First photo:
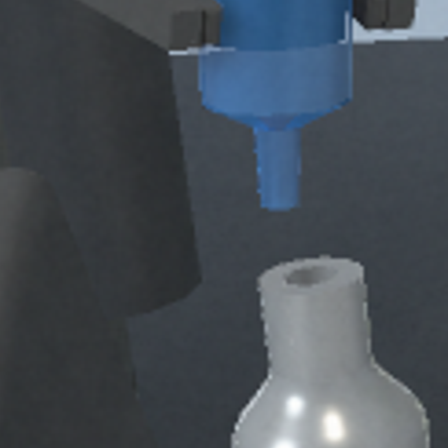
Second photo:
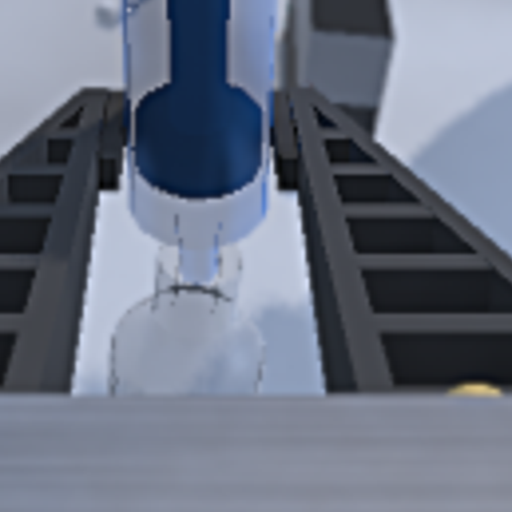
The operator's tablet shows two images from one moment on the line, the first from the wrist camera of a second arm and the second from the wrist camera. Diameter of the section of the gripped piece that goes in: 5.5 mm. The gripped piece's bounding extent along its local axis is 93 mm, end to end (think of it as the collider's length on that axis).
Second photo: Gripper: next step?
Swing the gripped piece's top 5 degrees right, pivoting on its tip. Move the gripped piece 9.3 mm away from the camera. Then push it straight in.
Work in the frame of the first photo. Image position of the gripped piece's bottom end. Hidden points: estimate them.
(280, 204)
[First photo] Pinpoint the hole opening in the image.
(310, 275)
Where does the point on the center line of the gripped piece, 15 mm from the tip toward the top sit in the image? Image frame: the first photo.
(276, 76)
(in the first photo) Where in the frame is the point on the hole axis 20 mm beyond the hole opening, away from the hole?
(291, 102)
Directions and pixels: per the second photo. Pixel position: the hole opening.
(200, 255)
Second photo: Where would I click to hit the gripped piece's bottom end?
(198, 272)
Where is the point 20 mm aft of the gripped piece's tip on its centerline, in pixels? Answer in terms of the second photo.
(198, 152)
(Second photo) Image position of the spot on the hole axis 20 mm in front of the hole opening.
(214, 142)
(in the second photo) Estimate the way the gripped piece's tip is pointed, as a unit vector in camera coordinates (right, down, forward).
[0.00, 0.82, 0.58]
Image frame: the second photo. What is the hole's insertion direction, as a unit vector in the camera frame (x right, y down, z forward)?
[-0.09, 0.82, 0.57]
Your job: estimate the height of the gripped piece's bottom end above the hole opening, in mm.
6.0
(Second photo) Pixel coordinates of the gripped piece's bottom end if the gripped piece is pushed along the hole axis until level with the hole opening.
(194, 305)
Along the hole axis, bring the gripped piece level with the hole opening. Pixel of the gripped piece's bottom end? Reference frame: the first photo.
(285, 252)
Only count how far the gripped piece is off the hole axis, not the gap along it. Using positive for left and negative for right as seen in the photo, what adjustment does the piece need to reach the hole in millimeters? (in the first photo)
-2.5 mm
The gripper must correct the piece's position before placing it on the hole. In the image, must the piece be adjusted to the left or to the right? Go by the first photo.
To the right
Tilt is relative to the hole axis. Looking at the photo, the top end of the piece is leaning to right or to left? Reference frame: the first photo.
right
